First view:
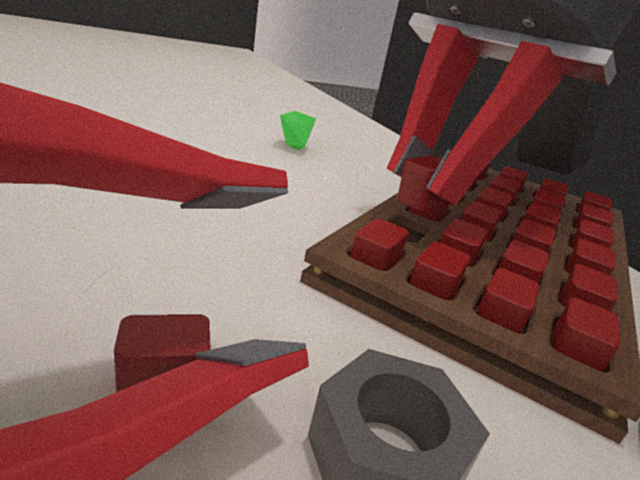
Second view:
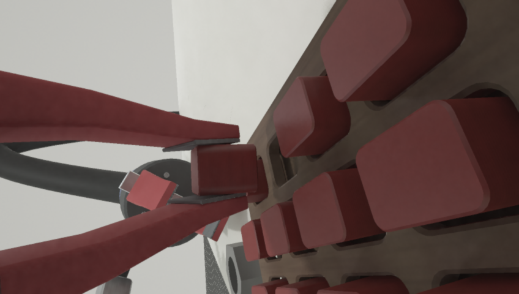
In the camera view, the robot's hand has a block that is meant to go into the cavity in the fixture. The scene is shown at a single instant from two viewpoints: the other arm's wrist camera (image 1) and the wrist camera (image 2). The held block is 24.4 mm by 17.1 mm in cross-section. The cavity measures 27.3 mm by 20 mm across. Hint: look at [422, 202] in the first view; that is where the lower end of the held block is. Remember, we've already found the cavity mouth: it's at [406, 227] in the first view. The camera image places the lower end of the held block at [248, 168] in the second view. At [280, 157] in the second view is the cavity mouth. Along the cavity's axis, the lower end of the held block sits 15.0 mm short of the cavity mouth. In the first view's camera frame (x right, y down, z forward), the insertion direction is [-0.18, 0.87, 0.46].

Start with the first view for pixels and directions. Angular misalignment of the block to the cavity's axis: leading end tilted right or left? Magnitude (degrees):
right, 4°
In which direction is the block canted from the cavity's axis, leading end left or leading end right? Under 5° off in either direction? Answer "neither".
neither
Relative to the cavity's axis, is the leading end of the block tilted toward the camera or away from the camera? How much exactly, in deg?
toward, 1°
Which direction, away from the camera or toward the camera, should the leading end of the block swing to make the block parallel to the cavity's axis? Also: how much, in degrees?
away, 1°
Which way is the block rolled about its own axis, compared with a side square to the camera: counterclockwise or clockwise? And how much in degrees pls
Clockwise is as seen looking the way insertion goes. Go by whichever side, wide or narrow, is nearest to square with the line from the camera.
clockwise, 32°
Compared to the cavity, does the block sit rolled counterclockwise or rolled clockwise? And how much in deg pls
clockwise, 17°
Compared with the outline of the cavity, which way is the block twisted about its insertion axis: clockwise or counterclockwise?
It's twisted clockwise.
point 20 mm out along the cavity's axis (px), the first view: [417, 191]
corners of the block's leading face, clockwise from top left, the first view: [395, 200], [423, 193], [449, 204], [421, 212]
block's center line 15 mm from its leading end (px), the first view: [429, 173]
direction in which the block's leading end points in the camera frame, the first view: [-0.12, 0.89, 0.44]
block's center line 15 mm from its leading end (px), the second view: [209, 170]
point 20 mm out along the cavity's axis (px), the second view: [233, 162]
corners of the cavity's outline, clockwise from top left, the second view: [286, 120], [299, 170], [275, 189], [265, 147]
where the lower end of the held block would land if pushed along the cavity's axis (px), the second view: [284, 164]
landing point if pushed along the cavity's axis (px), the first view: [414, 229]
